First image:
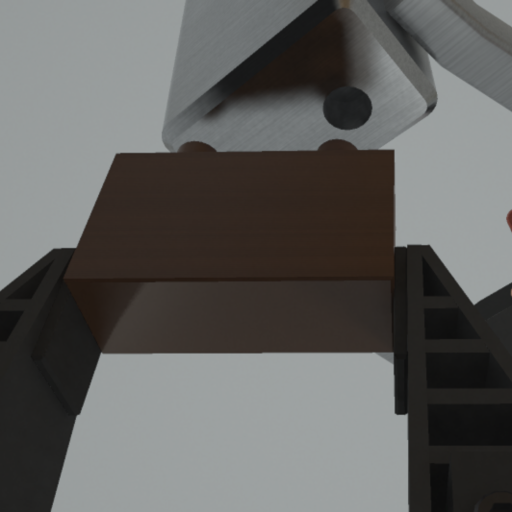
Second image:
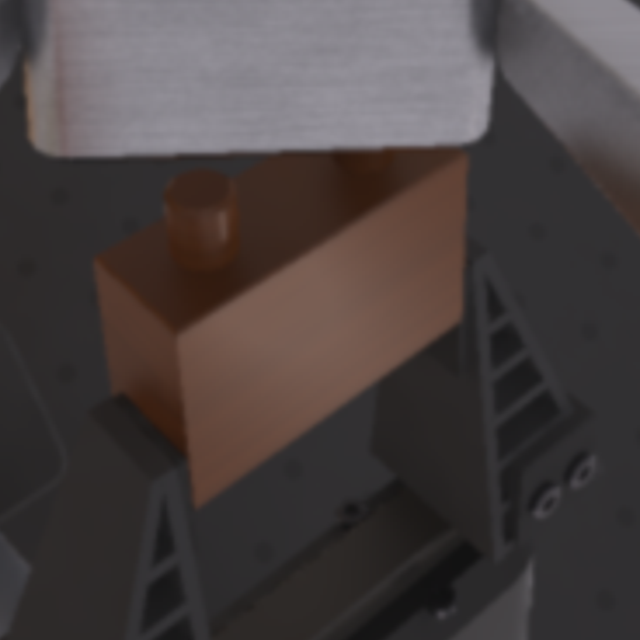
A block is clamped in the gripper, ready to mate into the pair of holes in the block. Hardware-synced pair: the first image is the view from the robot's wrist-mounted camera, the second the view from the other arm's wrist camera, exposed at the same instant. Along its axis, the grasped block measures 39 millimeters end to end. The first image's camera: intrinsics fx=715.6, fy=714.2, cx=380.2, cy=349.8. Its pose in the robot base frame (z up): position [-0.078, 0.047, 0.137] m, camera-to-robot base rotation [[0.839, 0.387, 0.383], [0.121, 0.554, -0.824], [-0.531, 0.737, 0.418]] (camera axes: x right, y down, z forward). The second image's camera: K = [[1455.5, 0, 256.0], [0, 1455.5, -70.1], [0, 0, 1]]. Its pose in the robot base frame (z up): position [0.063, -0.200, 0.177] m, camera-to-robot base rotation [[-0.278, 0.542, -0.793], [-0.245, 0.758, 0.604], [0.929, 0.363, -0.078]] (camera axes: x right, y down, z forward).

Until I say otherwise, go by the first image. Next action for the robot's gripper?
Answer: Swing the block's rear end 6 deg right, pivoting on its leading end. Turn it 35 deg counterclockwise, as seen from its rear end. Move the block 5.1 mm right and 4.1 mm away from the camera. Then guide it straight in.
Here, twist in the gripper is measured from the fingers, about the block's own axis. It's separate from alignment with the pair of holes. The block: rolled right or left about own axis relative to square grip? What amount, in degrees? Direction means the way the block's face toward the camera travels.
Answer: 0 deg
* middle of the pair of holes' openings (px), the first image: [297, 145]
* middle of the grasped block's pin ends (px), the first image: [268, 157]
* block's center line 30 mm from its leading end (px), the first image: [245, 276]
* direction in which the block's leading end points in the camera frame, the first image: [0.02, -0.77, 0.63]
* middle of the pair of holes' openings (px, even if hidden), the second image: [282, 102]
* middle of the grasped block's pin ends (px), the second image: [284, 140]
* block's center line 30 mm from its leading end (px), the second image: [292, 325]
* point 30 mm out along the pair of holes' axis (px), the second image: [277, 315]
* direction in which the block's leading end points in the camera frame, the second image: [-0.05, -0.86, -0.52]
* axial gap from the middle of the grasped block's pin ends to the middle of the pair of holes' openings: 9.5 mm
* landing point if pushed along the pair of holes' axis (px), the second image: [285, 71]
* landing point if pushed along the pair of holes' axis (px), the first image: [269, 125]
